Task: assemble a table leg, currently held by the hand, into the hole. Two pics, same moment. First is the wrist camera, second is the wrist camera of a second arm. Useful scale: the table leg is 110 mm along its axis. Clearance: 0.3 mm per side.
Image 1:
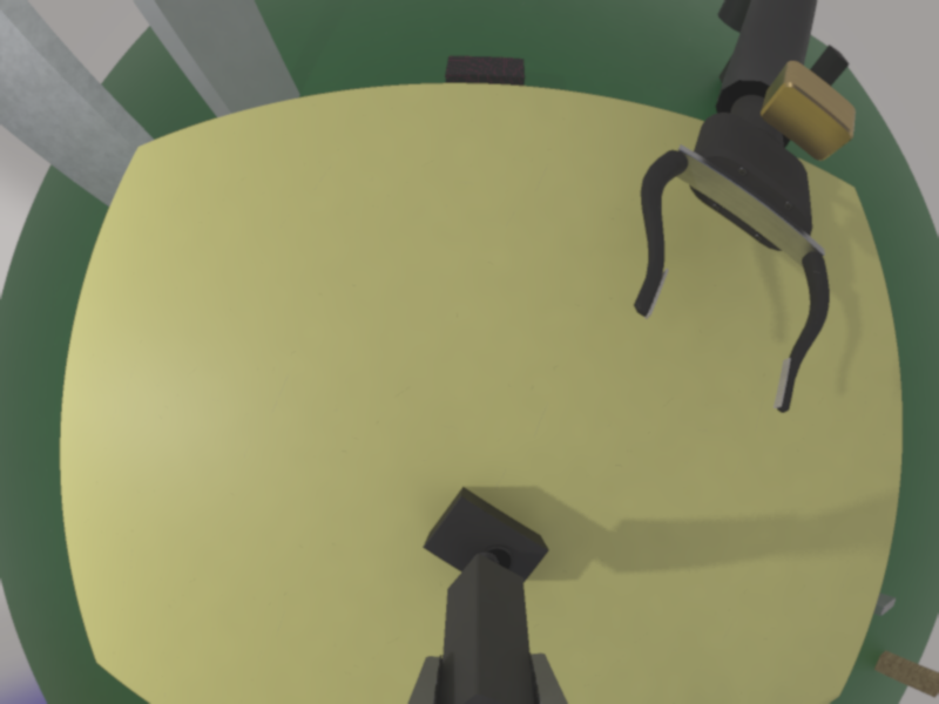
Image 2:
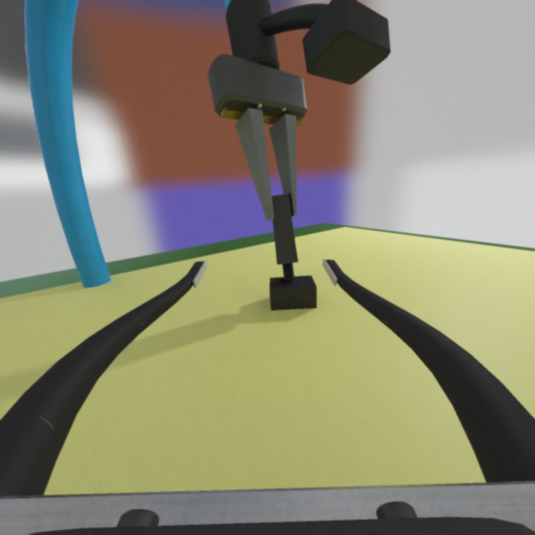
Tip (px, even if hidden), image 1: [484, 563]
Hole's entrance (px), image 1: [496, 561]
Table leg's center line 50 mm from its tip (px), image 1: [485, 616]
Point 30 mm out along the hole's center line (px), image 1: [499, 583]
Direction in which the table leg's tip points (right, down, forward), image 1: [0.03, 0.06, 1.00]
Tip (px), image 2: [289, 277]
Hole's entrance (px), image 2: [285, 280]
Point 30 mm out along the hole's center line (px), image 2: [284, 259]
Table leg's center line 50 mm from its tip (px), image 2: [284, 242]
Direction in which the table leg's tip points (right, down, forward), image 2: [0.14, 0.97, 0.20]
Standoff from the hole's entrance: 1.2 mm
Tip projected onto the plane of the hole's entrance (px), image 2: [289, 278]
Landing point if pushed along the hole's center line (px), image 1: [484, 562]
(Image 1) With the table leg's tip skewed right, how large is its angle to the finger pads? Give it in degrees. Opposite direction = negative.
1
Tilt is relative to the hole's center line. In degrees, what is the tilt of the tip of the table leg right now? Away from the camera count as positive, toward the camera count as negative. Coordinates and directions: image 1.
-8°
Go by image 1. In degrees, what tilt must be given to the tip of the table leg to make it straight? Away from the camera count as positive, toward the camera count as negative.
+8°
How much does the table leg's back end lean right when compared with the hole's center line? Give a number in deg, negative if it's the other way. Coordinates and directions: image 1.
-1
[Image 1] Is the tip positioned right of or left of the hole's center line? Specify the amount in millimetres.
Left, 6.6 mm
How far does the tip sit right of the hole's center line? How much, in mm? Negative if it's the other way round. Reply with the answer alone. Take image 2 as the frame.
5.1
